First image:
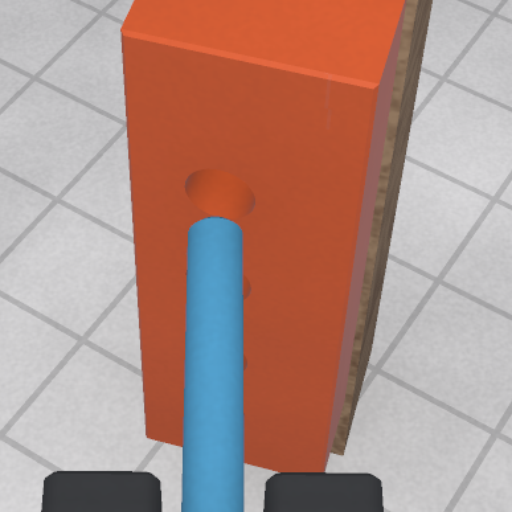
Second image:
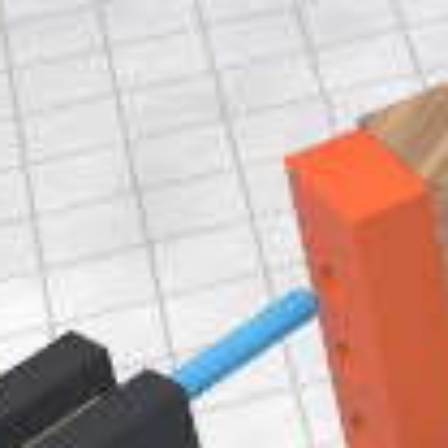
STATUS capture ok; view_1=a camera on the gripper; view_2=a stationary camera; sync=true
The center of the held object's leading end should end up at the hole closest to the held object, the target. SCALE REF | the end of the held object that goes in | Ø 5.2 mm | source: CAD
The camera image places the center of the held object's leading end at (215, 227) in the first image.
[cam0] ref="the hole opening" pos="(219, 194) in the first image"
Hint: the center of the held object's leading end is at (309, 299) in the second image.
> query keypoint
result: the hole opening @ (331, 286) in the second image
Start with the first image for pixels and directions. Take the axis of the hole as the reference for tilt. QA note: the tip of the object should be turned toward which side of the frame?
Right

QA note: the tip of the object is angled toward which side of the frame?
Left

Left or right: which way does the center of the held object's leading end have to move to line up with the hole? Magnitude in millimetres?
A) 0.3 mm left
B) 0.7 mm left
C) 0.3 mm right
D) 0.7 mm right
B

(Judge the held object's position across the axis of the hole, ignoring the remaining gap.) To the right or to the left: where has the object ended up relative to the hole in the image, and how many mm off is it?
To the right, 0.7 mm

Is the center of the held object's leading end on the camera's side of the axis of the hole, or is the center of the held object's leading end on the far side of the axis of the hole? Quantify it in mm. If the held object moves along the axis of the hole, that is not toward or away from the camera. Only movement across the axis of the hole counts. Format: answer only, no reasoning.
0.0 mm

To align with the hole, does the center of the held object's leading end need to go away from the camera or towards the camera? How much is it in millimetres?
0.0 mm

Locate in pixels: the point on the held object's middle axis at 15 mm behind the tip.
(214, 360)

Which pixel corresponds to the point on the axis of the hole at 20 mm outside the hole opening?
(157, 359)

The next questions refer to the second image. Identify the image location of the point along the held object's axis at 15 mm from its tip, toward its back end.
(232, 352)

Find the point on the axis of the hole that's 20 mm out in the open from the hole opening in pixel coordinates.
(208, 340)

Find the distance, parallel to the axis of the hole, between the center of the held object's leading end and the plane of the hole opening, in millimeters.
4.0 mm

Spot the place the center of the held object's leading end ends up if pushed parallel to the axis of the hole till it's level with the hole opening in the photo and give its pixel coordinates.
(333, 289)

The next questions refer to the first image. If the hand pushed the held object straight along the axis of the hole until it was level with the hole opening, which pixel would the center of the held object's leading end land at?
(226, 197)

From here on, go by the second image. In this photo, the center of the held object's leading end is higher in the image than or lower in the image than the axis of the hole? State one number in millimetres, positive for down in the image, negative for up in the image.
0.6

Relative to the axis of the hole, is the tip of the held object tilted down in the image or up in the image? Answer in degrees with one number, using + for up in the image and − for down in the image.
10

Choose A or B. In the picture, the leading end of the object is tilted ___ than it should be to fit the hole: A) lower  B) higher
B
